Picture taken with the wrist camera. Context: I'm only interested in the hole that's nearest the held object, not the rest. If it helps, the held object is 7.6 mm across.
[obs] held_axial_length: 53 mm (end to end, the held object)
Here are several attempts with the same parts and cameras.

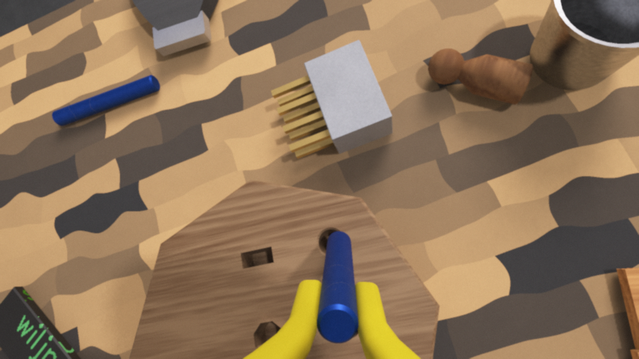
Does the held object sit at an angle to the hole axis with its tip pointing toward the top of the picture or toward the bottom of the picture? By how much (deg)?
up, 20 deg

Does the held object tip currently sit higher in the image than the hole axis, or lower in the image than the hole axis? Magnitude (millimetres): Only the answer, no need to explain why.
lower, 0.3 mm

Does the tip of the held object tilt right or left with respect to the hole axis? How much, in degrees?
left, 7 deg

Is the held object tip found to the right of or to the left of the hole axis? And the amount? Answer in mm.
right, 3.2 mm
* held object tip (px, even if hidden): x=339, y=242
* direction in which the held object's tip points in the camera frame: [0.07, -0.12, 0.99]

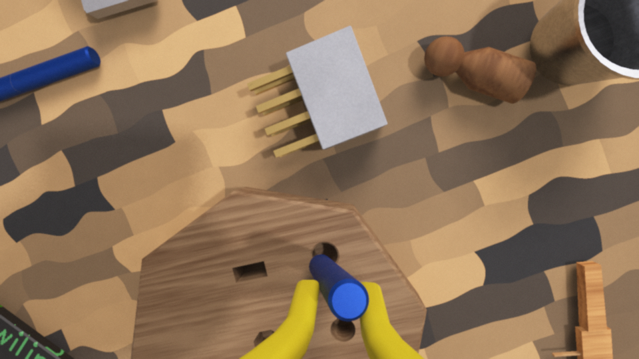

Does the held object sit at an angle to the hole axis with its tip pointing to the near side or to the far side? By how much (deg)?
far side, 12 deg

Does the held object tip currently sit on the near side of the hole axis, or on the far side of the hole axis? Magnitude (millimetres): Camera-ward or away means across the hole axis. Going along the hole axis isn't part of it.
far side, 2.4 mm

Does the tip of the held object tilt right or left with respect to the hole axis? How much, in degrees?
left, 7 deg

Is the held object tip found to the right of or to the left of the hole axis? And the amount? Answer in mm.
left, 0.8 mm
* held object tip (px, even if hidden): x=320, y=266
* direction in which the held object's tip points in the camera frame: [-0.08, 0.11, 0.99]

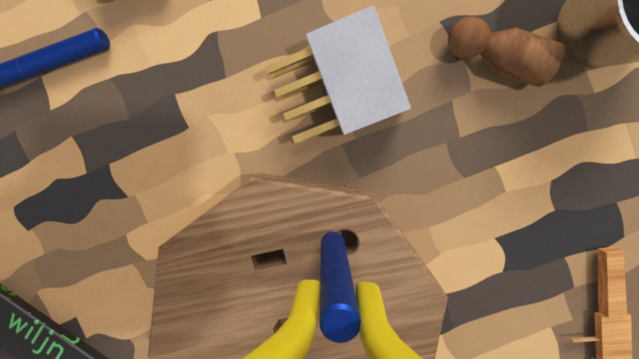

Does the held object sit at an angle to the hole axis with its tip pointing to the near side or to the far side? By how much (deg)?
0 deg

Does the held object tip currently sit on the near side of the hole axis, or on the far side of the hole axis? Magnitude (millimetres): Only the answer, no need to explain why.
near side, 0.8 mm

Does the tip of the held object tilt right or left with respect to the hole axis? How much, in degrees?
left, 3 deg

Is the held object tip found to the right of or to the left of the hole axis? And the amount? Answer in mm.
left, 4.1 mm
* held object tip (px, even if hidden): x=332, y=242
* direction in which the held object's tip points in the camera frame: [0.02, -0.12, 0.99]
